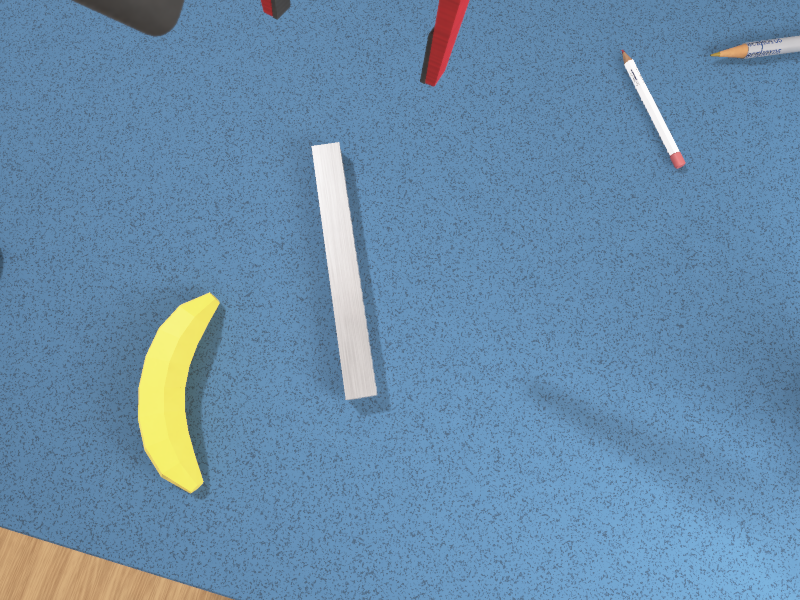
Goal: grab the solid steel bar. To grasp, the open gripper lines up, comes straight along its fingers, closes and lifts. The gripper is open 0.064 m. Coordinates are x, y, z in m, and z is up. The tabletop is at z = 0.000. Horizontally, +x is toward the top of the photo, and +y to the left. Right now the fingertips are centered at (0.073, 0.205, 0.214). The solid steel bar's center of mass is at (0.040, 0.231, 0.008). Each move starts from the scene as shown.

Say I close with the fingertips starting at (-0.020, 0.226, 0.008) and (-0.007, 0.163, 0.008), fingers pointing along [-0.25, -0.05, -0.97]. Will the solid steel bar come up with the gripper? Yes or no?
No

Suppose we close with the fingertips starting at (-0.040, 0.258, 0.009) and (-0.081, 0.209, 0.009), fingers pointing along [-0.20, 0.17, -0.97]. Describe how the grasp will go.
A finger catches its edge, and pushes it aside.
